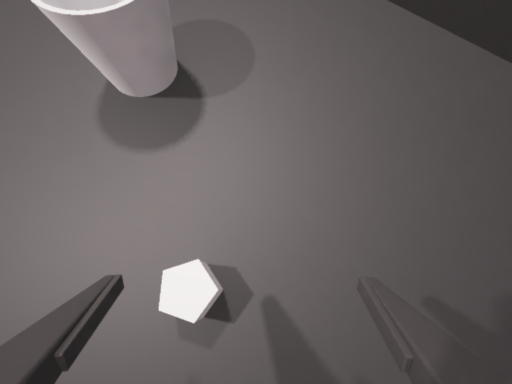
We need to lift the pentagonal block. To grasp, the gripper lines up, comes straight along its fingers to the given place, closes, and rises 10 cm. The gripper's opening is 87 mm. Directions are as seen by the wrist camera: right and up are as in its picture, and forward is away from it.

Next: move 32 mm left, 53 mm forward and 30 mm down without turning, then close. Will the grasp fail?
No

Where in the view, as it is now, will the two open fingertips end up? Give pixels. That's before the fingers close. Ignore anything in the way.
[114, 300] and [265, 301]
